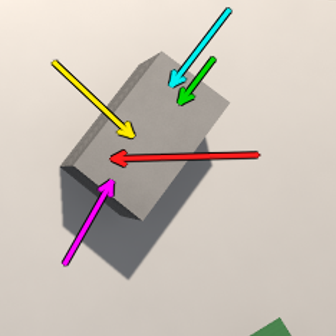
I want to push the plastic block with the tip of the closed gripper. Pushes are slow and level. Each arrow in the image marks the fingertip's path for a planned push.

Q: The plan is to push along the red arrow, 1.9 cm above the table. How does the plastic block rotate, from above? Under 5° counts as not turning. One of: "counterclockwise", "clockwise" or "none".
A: clockwise

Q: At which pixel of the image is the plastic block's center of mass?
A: [140, 136]

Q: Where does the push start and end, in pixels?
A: From [256, 154] to [112, 158]
